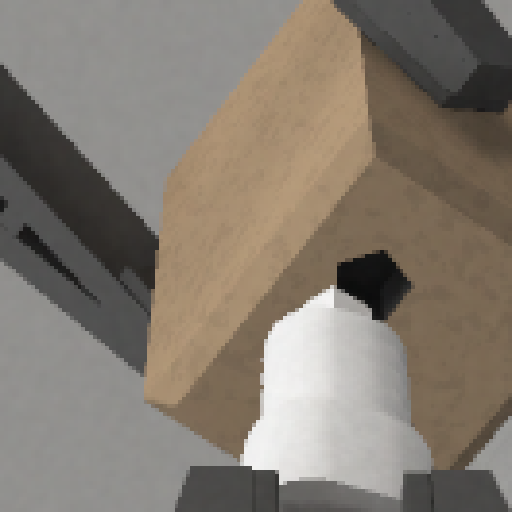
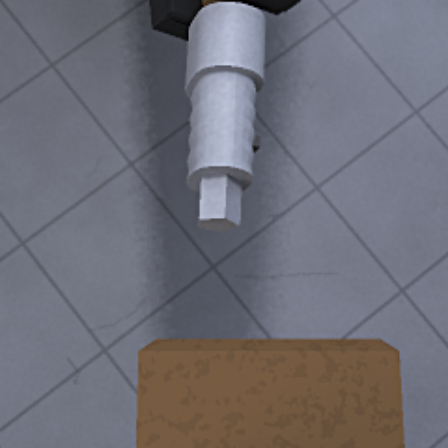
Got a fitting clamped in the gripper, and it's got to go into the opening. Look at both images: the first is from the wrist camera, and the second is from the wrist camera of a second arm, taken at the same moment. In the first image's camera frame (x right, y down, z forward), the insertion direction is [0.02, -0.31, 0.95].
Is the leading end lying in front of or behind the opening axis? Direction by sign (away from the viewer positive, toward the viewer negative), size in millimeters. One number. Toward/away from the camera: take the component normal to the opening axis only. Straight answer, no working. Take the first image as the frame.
-5.2
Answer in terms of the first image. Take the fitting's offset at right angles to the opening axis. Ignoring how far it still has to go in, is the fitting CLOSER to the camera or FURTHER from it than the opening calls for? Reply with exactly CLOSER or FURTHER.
CLOSER
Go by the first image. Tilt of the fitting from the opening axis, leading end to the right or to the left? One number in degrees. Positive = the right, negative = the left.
1
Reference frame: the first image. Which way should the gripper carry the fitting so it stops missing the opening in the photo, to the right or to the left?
It should carry it to the right.
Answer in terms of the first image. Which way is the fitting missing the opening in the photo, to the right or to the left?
It's missing it to the left.
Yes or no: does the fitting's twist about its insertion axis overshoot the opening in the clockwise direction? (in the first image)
No
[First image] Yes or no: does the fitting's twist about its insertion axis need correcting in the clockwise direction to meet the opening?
Yes
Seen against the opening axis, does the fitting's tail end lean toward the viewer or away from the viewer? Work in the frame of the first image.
away
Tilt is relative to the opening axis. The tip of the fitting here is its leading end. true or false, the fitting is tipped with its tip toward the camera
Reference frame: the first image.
true
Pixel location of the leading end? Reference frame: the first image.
(334, 319)
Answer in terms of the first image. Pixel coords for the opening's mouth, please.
(371, 286)
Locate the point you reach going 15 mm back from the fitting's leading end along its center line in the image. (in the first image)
(336, 424)
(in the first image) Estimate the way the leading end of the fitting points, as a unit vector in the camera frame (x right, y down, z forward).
[0.04, -0.35, 0.94]
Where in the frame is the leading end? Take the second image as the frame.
(217, 224)
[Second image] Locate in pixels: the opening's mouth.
(231, 350)
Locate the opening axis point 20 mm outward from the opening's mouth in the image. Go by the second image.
(231, 209)
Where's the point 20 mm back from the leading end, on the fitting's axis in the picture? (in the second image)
(223, 89)
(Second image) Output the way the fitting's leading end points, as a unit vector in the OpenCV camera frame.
[-0.04, 0.94, -0.34]
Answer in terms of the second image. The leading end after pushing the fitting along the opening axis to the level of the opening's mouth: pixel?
(217, 340)
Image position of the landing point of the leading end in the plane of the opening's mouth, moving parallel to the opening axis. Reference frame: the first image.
(328, 232)
